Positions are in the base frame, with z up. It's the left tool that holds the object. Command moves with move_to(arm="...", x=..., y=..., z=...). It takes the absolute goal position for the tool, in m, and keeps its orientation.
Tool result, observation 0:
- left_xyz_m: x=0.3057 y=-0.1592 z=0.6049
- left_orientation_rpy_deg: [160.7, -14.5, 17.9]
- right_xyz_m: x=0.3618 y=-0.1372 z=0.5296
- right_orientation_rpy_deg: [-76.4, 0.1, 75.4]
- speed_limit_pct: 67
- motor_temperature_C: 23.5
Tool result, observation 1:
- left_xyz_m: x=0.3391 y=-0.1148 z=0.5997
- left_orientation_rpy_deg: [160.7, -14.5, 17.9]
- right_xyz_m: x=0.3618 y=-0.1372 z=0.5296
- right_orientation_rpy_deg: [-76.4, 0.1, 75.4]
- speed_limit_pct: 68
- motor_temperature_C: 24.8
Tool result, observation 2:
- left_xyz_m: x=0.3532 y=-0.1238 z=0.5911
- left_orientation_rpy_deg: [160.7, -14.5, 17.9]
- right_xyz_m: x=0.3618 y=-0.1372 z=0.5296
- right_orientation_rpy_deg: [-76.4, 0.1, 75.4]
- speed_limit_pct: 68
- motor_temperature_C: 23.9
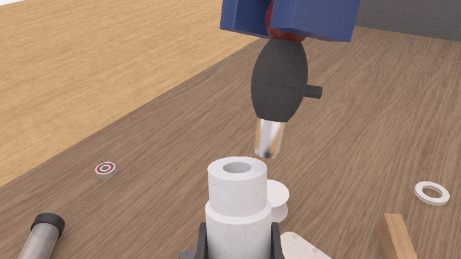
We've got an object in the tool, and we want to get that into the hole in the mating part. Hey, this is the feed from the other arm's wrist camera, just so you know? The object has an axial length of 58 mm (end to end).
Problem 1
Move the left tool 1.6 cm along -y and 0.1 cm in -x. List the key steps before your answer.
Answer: Now at x=0.3532 y=-0.1238 z=0.5911
Move by x=-0.0010 y=-0.0160 z=0.0000
x: 0.3532 - 0.0010 = 0.3522
y: -0.1238 - 0.0160 = -0.1398
z: 0.5911 + 0.0000 = 0.5911
So: move_to(arm="left", x=0.3522, y=-0.1398, z=0.5911)
